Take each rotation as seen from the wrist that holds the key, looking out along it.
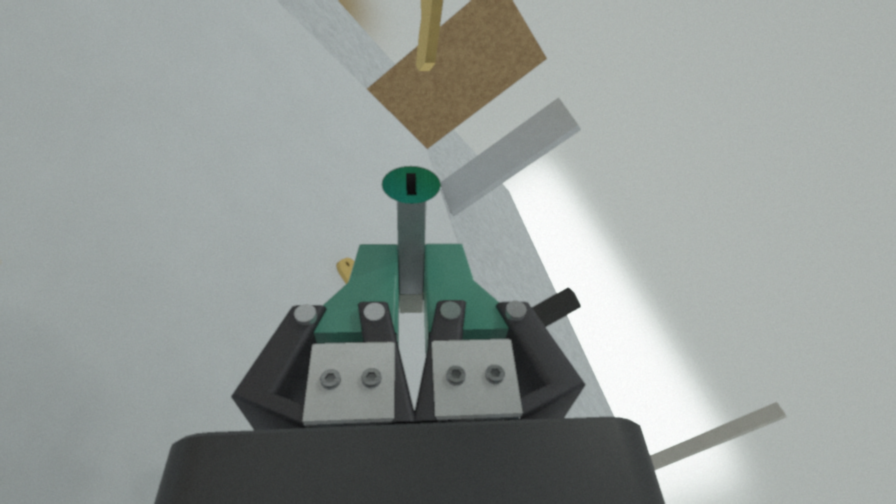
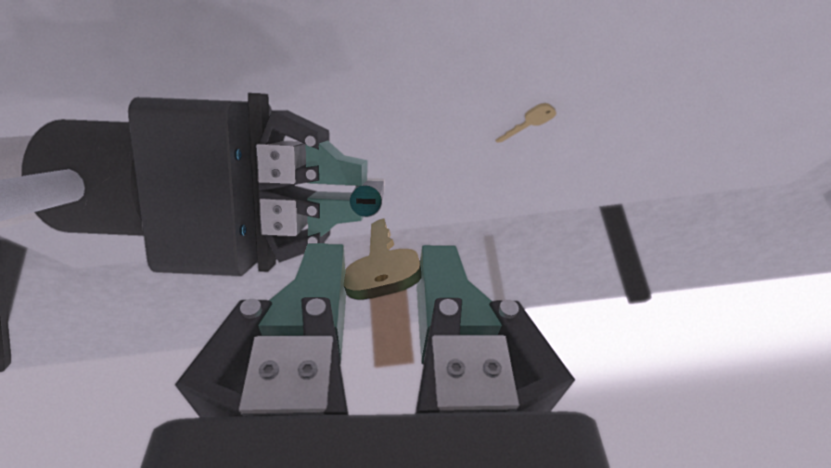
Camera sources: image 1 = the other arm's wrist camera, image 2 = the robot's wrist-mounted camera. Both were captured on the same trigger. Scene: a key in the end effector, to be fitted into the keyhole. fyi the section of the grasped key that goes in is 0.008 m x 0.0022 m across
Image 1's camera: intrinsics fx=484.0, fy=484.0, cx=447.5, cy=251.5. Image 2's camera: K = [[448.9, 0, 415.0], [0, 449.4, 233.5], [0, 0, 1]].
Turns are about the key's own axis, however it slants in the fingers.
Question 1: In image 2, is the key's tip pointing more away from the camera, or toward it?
away
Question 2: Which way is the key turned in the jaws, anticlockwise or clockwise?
anticlockwise
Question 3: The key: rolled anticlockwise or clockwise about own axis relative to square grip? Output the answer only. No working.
anticlockwise
